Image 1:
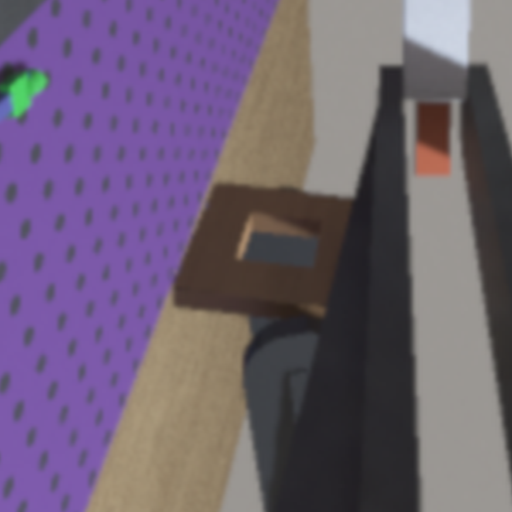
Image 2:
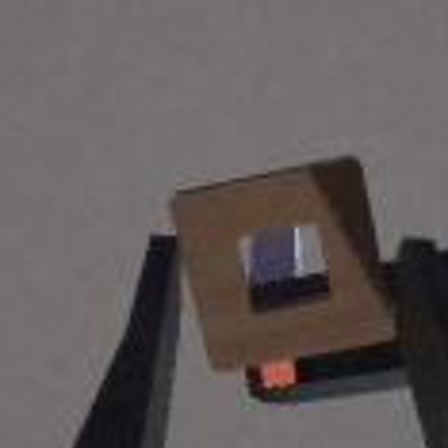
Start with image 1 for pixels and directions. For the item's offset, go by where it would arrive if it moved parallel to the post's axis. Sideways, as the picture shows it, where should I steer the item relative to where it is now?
Further right
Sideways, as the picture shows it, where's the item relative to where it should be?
Too far left
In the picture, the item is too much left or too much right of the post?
Too much left
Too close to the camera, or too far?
Too close.
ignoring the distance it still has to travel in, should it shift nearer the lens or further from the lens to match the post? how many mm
further from the lens, 4.8 mm
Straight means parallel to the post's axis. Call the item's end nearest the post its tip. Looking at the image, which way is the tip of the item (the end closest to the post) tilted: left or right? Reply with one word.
right
